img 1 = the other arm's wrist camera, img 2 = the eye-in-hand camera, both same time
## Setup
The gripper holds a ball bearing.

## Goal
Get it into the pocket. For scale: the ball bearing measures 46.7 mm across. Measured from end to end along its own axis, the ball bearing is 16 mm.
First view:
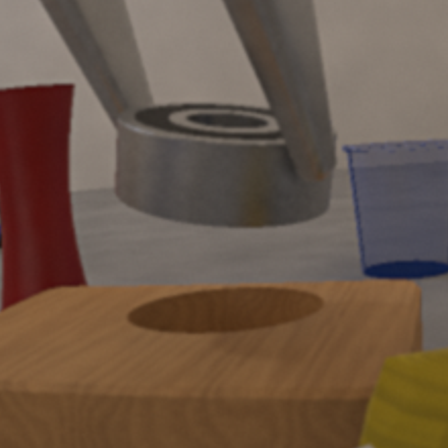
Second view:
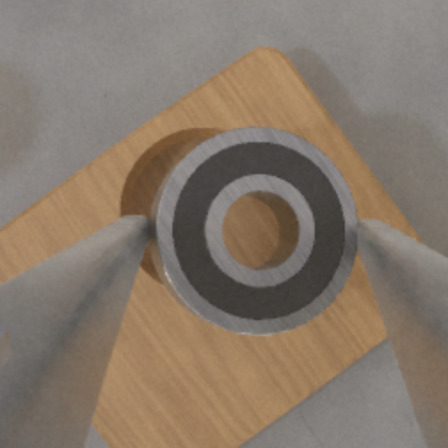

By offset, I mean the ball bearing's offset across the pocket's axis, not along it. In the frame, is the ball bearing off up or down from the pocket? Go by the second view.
down
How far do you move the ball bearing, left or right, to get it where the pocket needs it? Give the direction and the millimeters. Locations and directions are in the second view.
11.7 mm left
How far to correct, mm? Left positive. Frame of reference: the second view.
11.7 mm
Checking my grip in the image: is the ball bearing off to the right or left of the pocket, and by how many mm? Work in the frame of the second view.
Right, 11.7 mm
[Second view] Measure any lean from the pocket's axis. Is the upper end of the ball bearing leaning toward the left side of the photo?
No
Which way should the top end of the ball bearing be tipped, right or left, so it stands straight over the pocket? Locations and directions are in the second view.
It should be tipped left.
